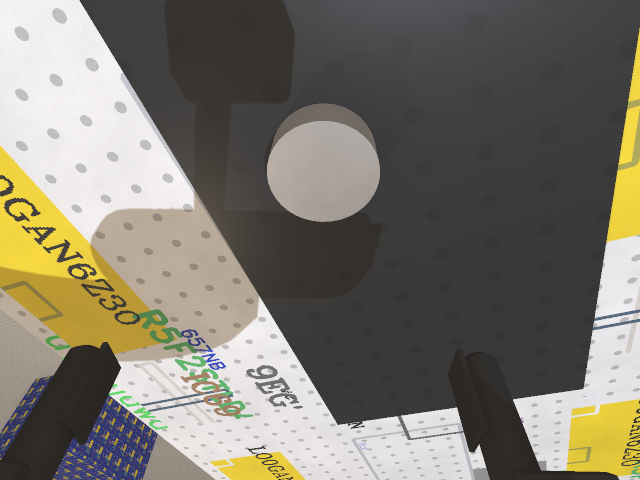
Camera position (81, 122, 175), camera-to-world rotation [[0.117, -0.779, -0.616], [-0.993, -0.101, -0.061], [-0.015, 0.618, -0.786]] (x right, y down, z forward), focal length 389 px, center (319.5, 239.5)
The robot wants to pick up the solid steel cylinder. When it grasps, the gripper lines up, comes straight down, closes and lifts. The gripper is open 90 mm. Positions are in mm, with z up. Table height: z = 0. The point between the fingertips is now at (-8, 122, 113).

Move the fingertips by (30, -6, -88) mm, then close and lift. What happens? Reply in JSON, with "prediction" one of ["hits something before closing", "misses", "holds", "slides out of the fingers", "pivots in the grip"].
{"prediction": "misses"}

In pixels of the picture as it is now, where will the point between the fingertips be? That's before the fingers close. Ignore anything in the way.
(322, 124)

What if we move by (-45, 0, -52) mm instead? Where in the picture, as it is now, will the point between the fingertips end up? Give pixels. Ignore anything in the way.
(287, 317)

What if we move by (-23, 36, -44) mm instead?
(196, 287)

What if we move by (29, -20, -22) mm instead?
(372, 230)

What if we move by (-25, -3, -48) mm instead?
(298, 294)

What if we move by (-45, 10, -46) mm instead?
(262, 326)

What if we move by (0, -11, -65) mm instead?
(324, 221)

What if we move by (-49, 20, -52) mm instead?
(242, 320)

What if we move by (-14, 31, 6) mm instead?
(164, 396)
